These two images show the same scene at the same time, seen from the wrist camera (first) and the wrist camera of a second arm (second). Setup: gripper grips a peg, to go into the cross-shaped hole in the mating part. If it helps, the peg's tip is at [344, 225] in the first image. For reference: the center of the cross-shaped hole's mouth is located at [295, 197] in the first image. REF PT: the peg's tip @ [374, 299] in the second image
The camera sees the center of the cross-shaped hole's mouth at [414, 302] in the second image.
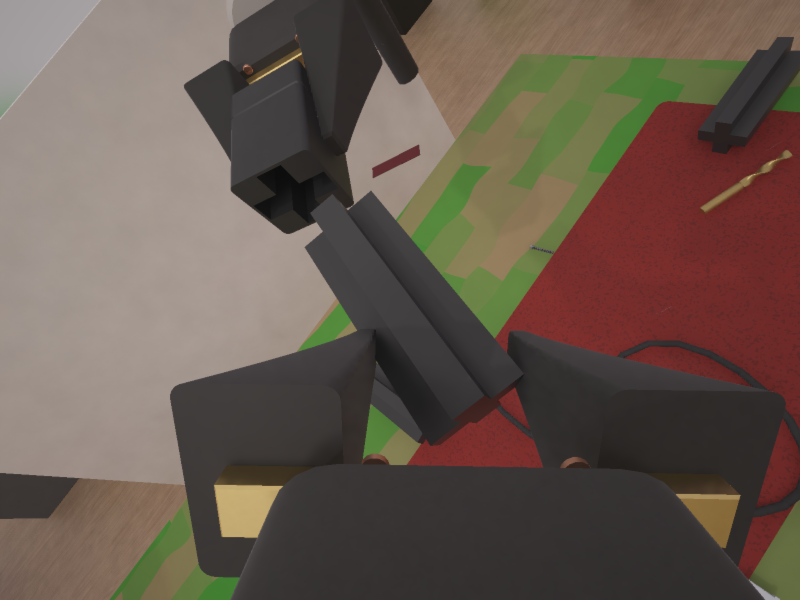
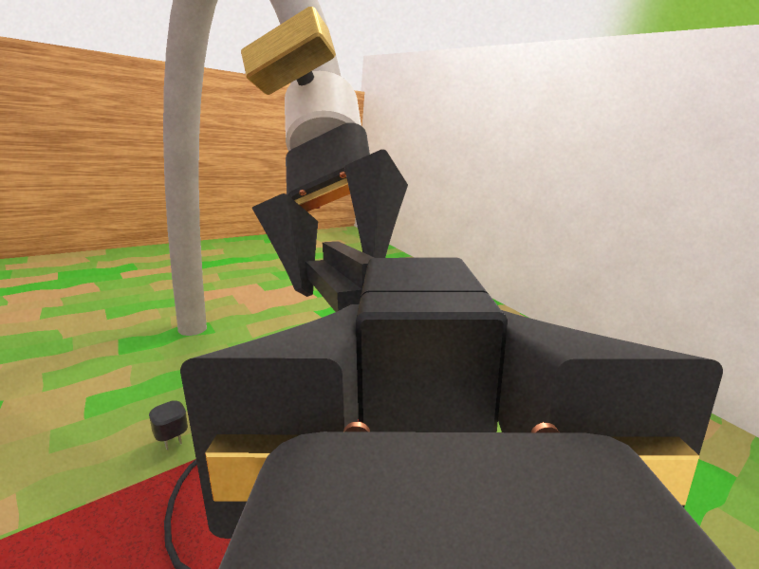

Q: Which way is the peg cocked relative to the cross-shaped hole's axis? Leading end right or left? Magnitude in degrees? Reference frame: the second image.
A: right, 21°
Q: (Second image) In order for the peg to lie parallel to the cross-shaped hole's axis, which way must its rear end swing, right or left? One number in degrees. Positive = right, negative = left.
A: 21
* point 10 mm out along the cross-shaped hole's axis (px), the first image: [297, 214]
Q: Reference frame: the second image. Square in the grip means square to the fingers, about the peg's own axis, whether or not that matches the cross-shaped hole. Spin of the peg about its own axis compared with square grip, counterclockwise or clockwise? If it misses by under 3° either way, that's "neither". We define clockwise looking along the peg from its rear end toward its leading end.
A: counterclockwise
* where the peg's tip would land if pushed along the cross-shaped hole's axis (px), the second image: [372, 316]
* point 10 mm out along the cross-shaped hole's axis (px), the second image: [413, 295]
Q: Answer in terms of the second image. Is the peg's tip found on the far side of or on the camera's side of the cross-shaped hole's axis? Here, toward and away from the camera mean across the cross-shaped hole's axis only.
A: far side
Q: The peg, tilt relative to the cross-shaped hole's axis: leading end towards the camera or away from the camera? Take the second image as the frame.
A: towards
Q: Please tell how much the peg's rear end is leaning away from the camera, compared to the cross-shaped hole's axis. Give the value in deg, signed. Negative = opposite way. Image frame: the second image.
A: 4
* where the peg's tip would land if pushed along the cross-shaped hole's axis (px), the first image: [338, 188]
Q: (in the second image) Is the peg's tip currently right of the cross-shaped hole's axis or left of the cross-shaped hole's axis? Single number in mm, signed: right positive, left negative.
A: -18.5
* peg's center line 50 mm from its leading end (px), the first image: [407, 311]
